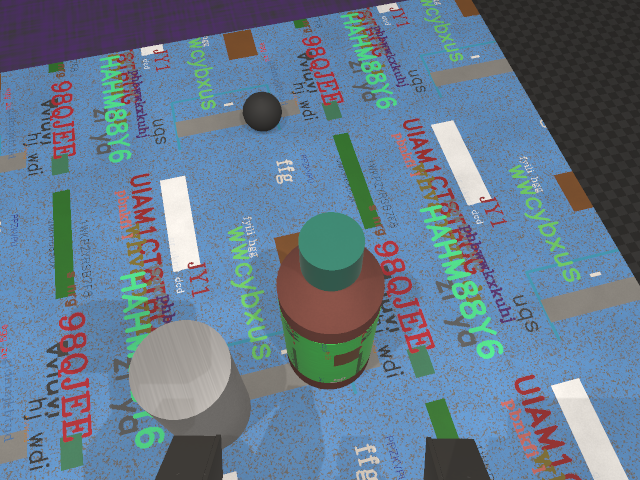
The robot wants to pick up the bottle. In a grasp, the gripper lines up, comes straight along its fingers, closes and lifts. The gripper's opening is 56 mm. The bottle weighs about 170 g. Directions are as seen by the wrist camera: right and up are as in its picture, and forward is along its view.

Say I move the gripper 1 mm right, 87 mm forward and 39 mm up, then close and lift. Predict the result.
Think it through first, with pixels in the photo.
Open fingertips: [259, 289] and [390, 290]
Their height above the table: 122 mm
Way in: clear.
The fingers overlap it by 4 mm from their tips.
They meet a corner or a slope.
That's too steep for friction to hold.
Answer: It slips out as the fingers close.
